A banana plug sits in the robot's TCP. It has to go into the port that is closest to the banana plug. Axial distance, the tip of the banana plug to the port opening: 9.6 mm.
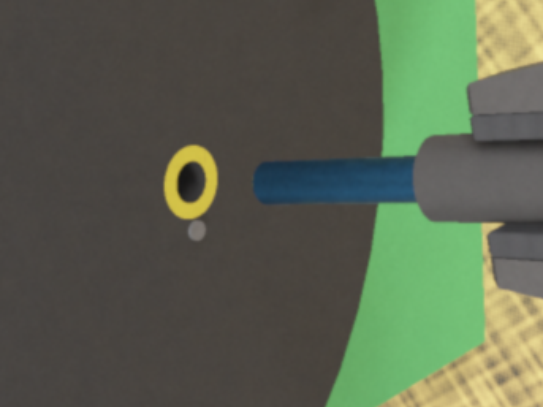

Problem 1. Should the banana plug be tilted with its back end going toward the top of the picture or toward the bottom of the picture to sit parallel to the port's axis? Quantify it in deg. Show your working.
Tip at [261, 183]
20 mm back along its center line: [458, 178]
If it were straight, that would be at [451, 210]
The difference has a component of 32.8 px toward the top of the picture
At about 12.55 px/mm, that's 32.8 / 12.55 = 2.6 mm
Its back end leans asin(2.6 / 20) = 7° that way, so its tip points toward the bottom of the picture
Answer: 7 degrees down

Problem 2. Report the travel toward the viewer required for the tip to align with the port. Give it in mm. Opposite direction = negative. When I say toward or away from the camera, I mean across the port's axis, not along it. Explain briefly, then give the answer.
Tip at [261, 183], port at [191, 182]
Gap along the axis ≈ 9.6 mm
Pushed straight in, it lands at [187, 172]
Its miss has a component of 4.6 px toward the viewer
Scale that way ≈ 7.09 px/mm
Offset = 4.6 / 7.09 = 0.6 mm
Answer: -0.6

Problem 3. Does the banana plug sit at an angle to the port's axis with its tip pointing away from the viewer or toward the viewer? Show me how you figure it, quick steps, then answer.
If it were straight, the banana plug would be seen about 49° from end-on
It's seen about 52° from end-on
Its back end leans 52 - 49 = 3° away from the viewer, so its tip points toward the viewer
Answer: Toward
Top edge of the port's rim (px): [194, 160]
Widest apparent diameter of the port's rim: 43 px
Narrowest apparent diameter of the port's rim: 30 px
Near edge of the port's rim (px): [176, 180]
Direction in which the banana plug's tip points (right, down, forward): [-0.72, 0.02, 0.69]
